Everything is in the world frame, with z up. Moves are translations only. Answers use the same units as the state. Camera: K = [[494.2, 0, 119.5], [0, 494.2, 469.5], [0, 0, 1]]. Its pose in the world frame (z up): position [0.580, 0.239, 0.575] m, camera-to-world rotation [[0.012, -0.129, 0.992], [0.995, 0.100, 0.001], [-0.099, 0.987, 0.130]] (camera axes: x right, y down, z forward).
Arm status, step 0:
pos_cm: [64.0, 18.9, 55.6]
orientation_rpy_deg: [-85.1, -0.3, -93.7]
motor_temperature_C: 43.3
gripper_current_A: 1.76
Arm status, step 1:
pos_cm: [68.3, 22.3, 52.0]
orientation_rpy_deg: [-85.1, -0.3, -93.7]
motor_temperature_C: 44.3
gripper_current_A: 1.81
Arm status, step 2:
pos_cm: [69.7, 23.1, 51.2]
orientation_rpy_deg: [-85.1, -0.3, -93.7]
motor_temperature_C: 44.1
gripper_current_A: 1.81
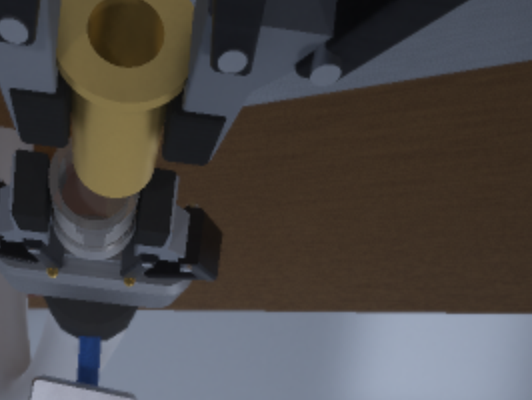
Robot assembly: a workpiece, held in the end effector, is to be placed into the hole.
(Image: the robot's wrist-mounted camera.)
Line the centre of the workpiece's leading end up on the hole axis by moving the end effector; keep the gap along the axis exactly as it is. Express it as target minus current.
[-0.1, -0.5, -0.5]
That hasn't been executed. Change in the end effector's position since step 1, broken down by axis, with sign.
[1.4, 0.8, -0.8]
